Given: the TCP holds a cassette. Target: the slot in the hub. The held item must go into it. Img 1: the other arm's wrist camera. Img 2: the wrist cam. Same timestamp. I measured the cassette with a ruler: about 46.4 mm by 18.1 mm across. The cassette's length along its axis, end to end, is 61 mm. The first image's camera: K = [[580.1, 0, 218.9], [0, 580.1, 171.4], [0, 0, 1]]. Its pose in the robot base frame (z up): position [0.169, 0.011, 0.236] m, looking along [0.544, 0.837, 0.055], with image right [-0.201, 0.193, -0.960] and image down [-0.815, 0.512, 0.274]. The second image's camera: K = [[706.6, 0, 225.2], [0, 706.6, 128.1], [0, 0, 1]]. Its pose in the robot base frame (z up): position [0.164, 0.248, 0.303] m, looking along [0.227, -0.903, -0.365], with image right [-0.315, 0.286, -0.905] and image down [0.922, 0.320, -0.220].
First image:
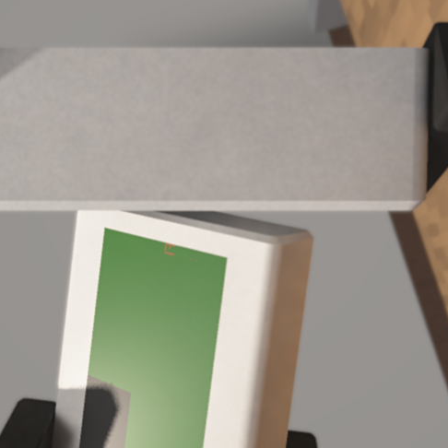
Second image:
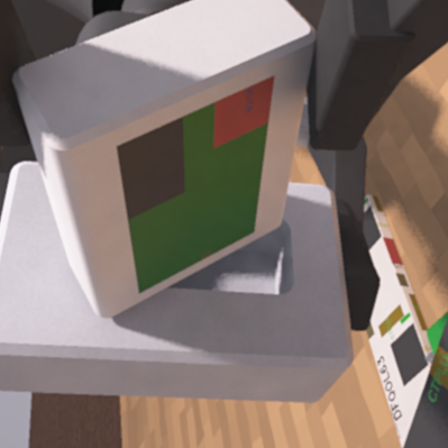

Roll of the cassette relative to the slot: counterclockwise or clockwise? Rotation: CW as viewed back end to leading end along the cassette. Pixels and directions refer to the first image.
Counterclockwise
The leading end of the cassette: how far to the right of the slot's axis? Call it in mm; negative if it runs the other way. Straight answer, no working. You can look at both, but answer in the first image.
-3
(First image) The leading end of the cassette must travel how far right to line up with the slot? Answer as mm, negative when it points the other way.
3
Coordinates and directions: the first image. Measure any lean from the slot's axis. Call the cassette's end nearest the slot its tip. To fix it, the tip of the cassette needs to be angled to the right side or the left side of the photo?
It needs to be angled to the left side.
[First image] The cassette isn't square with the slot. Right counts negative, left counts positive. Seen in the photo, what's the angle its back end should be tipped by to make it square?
-7°
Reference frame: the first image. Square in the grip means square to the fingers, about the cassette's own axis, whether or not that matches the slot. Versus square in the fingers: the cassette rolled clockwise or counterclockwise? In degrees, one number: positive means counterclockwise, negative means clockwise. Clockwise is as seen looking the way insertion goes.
31
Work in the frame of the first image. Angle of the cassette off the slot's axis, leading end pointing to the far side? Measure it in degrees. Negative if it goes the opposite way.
0
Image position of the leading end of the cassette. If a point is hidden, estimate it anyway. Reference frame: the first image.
(192,212)
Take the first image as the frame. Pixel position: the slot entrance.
(207,197)
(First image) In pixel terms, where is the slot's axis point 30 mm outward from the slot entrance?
(207,346)
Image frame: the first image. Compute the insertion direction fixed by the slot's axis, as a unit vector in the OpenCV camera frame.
[0.00, -1.00, -0.06]
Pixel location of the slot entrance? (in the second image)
(189,248)
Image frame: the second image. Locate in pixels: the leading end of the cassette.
(178,240)
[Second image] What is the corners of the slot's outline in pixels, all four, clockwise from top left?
(87,202), (289,217), (295,295), (77,282)
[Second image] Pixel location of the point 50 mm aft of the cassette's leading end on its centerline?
(171,96)
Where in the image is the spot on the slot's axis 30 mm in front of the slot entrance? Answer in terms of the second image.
(207,176)
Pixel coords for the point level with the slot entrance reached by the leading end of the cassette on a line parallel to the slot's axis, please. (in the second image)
(176,246)
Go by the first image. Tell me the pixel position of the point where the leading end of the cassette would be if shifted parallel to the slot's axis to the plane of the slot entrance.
(192,197)
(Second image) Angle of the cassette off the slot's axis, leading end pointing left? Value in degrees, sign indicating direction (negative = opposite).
-7
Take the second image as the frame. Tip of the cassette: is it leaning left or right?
Right.
